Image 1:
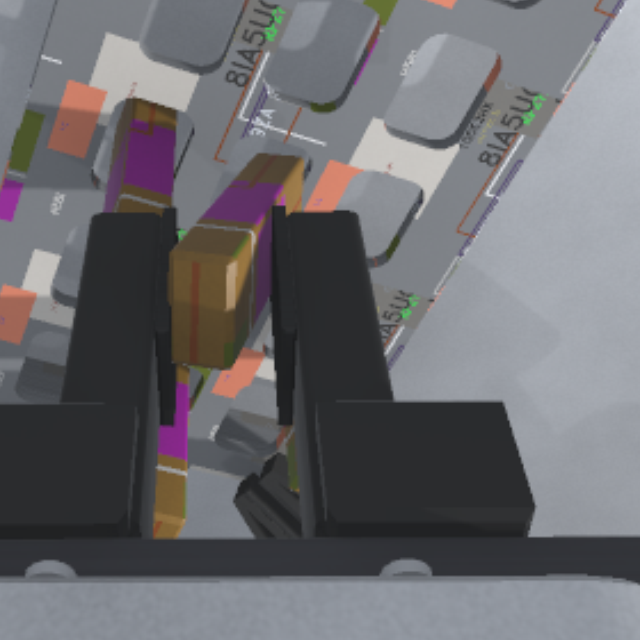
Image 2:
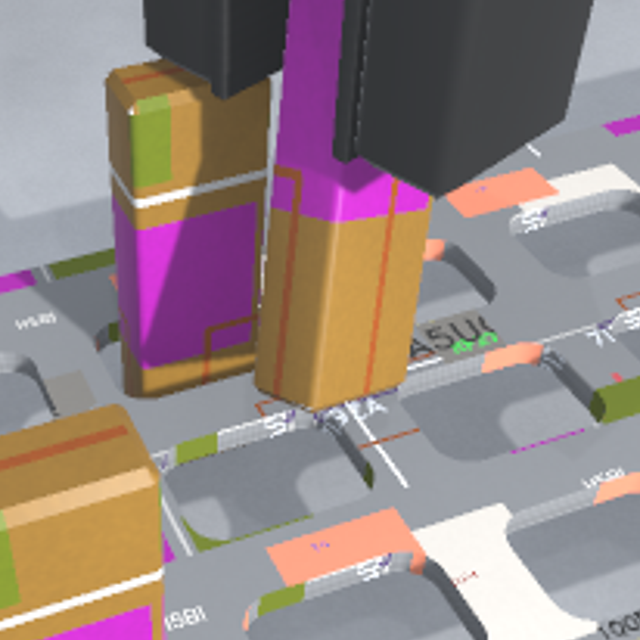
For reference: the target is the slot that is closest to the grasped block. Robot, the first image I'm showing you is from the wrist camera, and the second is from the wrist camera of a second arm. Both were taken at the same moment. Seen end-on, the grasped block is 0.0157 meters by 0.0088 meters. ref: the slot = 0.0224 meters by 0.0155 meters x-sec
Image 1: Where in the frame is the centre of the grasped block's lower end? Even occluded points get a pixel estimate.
[278, 195]
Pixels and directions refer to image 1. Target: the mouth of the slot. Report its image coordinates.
[258, 187]
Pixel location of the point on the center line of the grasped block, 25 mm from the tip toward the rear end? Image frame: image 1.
[248, 239]
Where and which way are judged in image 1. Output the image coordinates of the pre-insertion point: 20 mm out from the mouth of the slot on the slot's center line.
[263, 253]
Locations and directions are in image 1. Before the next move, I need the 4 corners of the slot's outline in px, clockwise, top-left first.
[241, 129], [319, 153], [274, 242], [201, 220]
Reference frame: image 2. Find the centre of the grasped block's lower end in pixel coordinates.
[329, 390]
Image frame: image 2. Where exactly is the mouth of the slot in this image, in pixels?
[266, 470]
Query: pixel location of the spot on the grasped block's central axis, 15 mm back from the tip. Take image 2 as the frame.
[346, 252]
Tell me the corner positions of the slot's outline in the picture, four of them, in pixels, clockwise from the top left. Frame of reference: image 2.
[149, 451], [325, 400], [388, 490], [201, 549]
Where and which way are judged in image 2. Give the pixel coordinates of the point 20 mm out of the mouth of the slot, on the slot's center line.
[275, 335]
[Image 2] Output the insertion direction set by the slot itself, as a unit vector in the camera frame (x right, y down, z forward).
[0.04, 0.68, 0.73]
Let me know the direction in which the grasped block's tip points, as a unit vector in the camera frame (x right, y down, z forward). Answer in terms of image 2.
[-0.05, 0.91, 0.40]
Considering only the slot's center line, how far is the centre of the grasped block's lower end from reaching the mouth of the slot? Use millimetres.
10.8 mm
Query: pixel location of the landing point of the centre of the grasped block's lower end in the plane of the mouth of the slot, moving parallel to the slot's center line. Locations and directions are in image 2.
[321, 459]
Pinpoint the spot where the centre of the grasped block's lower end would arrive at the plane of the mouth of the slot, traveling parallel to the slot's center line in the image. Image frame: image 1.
[275, 162]
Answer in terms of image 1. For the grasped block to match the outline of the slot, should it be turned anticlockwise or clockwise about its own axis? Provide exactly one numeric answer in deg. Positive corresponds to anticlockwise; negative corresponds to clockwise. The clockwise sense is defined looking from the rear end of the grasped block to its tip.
-21
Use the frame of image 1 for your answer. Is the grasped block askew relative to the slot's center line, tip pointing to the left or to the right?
Right
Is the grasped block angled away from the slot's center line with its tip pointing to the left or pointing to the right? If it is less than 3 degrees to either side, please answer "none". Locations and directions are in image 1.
Right
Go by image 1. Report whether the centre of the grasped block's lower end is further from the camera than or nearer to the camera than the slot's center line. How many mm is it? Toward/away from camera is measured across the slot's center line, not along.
Nearer, 5.5 mm
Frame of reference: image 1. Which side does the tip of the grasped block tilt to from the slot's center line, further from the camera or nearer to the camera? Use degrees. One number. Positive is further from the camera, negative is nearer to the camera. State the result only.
21
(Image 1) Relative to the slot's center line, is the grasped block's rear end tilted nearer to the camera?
Yes
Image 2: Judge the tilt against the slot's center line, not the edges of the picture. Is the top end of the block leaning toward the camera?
No
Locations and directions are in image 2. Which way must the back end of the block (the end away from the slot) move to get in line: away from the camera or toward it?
Toward it
